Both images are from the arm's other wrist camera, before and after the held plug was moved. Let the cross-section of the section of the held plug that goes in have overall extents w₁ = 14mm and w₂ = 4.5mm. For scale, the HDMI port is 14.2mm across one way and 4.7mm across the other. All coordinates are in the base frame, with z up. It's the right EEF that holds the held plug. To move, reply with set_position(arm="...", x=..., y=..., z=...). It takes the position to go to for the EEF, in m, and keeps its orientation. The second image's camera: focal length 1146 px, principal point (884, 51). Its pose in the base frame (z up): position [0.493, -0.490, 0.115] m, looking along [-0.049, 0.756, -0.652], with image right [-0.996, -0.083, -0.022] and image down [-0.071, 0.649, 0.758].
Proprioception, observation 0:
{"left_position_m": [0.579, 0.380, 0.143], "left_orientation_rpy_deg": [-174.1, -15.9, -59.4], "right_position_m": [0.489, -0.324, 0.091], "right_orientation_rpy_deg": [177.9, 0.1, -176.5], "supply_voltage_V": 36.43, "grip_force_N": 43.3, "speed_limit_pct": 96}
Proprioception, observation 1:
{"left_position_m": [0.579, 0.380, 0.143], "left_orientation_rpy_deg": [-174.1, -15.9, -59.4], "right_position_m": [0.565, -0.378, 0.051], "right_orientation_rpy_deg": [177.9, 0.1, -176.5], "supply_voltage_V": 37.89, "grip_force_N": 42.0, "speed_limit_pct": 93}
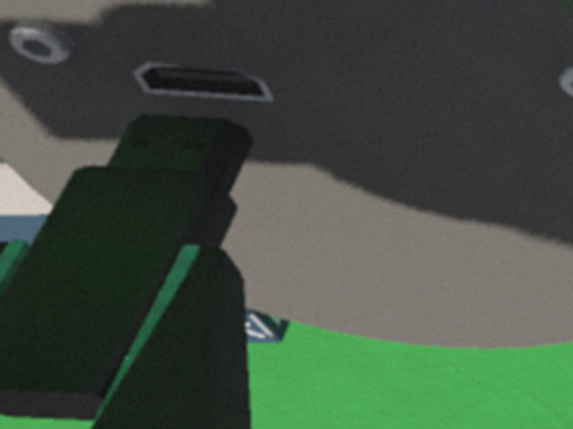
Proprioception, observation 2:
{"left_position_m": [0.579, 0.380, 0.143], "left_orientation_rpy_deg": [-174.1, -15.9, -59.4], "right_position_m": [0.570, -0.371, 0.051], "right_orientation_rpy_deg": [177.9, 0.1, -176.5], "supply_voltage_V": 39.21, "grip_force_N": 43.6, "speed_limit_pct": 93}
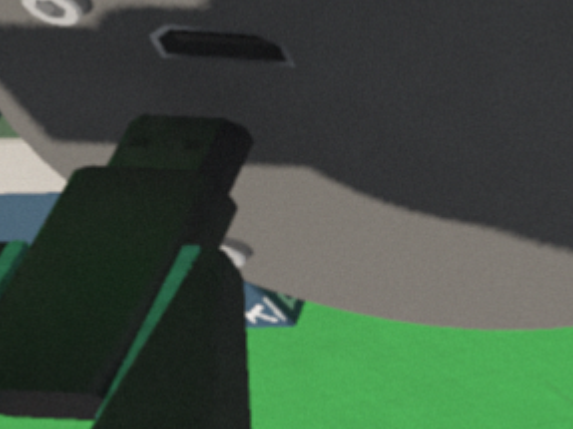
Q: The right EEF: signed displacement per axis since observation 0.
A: [0.081, -0.047, -0.040]
